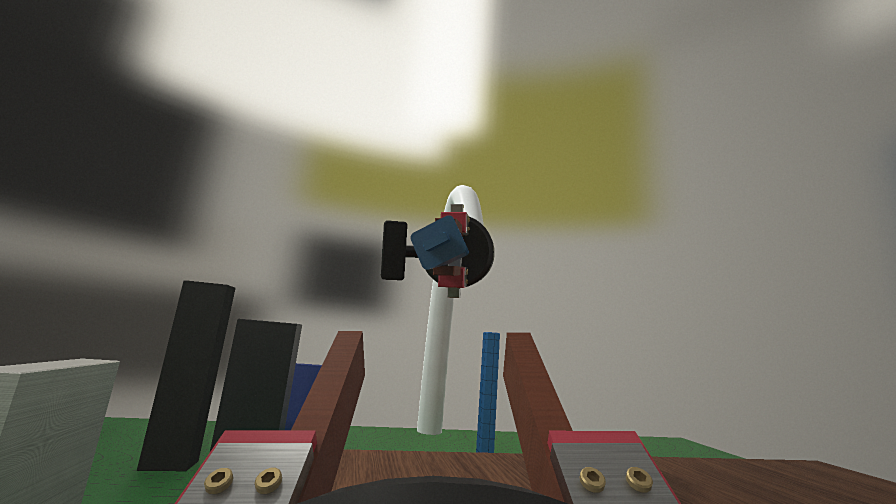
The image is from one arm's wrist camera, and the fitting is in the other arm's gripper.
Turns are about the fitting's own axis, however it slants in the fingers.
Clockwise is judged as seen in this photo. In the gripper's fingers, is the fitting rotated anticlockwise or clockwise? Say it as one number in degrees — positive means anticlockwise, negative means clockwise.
27
